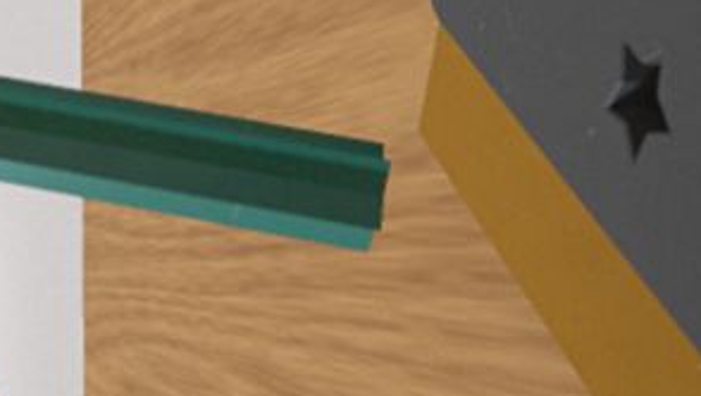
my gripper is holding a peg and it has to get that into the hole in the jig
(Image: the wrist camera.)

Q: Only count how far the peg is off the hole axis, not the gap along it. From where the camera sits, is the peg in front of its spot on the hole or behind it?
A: behind
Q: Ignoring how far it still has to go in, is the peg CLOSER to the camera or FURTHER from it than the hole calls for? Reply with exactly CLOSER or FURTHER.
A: FURTHER
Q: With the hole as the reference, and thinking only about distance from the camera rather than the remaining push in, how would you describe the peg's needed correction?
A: Closer to the camera
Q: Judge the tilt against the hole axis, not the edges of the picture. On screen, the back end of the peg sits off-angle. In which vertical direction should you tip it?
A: Down
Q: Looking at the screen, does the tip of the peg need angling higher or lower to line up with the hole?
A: Higher
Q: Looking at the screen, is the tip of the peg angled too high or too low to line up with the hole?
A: Too low
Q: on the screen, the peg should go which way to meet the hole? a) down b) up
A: b
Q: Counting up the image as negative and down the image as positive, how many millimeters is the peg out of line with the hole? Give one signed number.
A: +6.8 mm
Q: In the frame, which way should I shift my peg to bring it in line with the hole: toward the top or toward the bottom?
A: top
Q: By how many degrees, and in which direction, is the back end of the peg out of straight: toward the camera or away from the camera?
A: 10°, away from the camera
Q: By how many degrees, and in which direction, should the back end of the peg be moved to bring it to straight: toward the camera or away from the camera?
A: 10°, toward the camera
